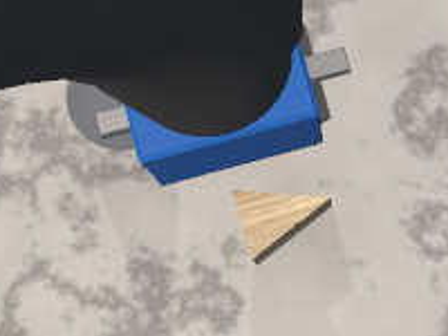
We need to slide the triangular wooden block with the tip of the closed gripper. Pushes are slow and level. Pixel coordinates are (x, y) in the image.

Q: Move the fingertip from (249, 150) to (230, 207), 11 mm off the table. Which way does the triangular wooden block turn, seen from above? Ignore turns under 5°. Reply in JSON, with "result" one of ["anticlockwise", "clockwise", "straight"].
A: {"result": "anticlockwise"}
